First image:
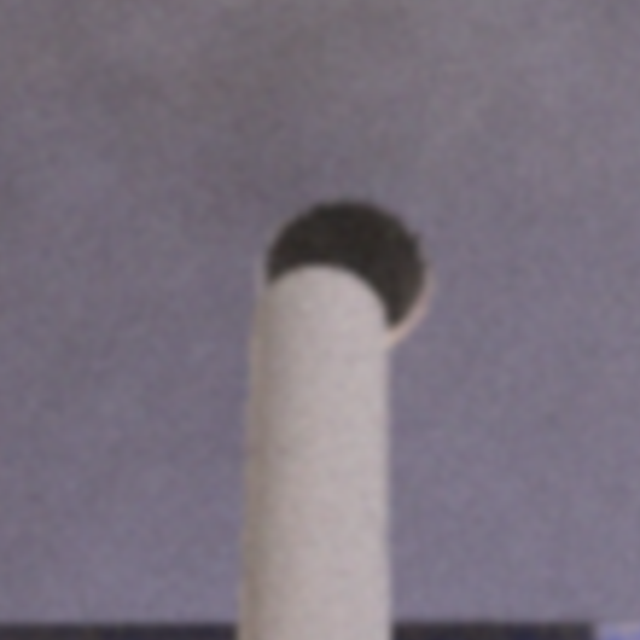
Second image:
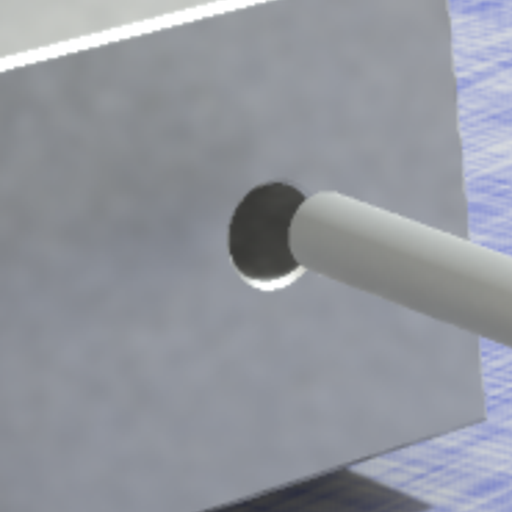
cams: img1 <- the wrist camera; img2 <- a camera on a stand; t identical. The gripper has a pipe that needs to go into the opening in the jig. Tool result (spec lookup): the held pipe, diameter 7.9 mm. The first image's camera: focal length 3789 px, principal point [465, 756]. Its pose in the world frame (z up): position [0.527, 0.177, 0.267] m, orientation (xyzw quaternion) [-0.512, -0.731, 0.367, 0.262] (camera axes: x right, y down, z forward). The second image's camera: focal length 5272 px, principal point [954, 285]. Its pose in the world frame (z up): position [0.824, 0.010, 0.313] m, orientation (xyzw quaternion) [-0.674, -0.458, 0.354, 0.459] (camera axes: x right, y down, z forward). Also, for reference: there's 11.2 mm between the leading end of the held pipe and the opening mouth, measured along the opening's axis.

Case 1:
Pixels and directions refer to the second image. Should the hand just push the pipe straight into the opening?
No. Shift the pipe 1.9 mm toward the bottom of the picture and 2.8 mm to the far side. Then slide it straight in.
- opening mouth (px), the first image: [344, 278]
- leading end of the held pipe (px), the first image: [319, 326]
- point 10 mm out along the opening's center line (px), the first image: [343, 360]
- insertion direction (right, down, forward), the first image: [-0.02, -0.59, 0.80]
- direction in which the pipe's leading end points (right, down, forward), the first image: [-0.02, -0.59, 0.80]
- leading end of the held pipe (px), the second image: [323, 231]
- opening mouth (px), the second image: [274, 233]
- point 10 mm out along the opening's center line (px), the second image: [331, 255]
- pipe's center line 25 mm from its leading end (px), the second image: [473, 288]
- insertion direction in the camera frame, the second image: [-0.65, -0.22, 0.73]
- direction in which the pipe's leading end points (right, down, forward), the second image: [-0.65, -0.22, 0.73]
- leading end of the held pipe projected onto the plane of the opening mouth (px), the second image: [259, 207]
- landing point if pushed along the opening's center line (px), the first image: [320, 234]
